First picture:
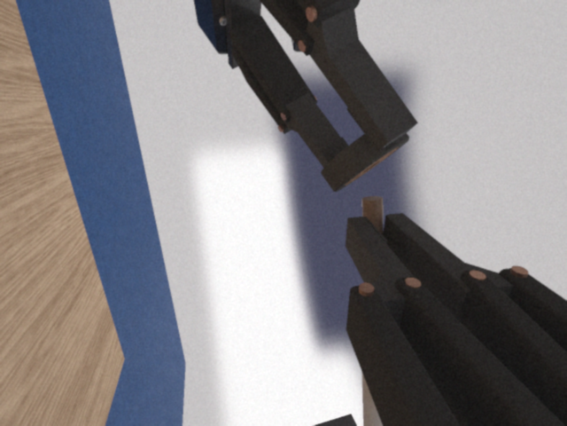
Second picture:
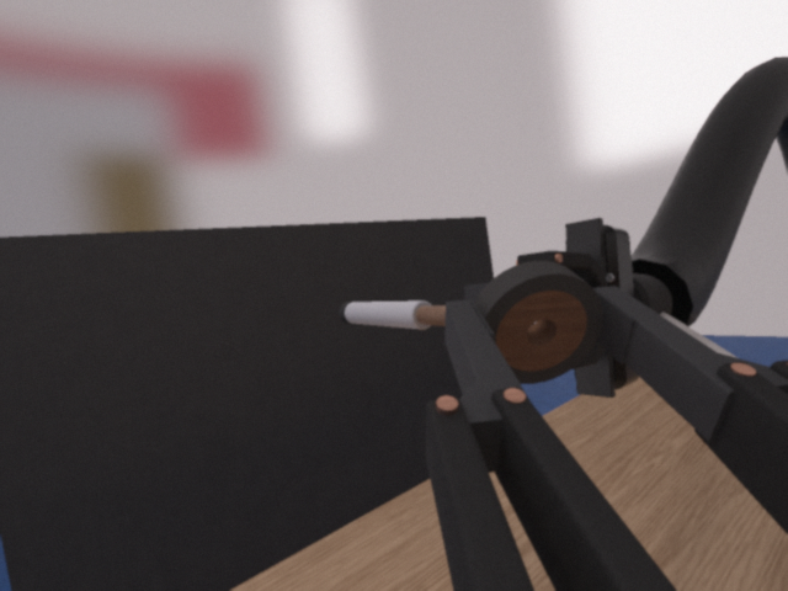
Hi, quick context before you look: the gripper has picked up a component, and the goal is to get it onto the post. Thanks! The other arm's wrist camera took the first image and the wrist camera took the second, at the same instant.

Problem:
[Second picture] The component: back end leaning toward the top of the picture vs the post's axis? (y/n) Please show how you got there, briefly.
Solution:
Leading end at (526, 315)
10 mm back along its center line: (539, 330)
If it were straight, that would be at (550, 316)
The difference has a component of 14.4 px toward the bottom of the picture
At about 3.01 px/mm, that's 14.4 / 3.01 = 4.8 mm
Its back end leans asin(4.8 / 10) = 29° that way, so its leading end points toward the top of the picture
Answer: No
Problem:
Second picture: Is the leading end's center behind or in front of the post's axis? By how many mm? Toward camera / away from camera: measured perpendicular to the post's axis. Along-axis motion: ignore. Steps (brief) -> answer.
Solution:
The second picture: leading end at (526, 315), post at (507, 318)
The first picture: leading end at (371, 167), post at (372, 198)
Let g be the gap along the axis, d the offset away from the second picture's camera, and s the offset downward in the second picture
s ≈ -1.3 mm
In the second picture it looks 6.8 mm out along the axis: 0.71 g + 0.7 d = 6.8
In the first picture it looks 14.9 mm out along the axis: 0.98 g - 0.2 d - 0.07 s = 14.9
Solving: g = 14.2 mm, d = -4.7 mm
Answer: 4.7 mm in front
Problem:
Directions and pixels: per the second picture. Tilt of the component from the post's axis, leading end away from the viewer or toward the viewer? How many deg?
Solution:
21 degrees away
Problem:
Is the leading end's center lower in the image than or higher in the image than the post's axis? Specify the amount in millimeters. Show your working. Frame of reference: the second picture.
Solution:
Leading end at (526, 315), post at (507, 318)
Gap along the axis ≈ 14.2 mm
Pushed straight on, it lands at (498, 314)
Its miss has a component of 3.3 px toward the top of the picture
Scale that way ≈ 2.59 px/mm
Offset = 3.3 / 2.59 = 1.3 mm
Answer: 1.3 mm higher
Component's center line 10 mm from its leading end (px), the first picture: (358, 150)
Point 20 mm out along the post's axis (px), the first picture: (371, 155)
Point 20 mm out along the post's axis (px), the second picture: (549, 319)
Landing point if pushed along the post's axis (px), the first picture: (371, 196)
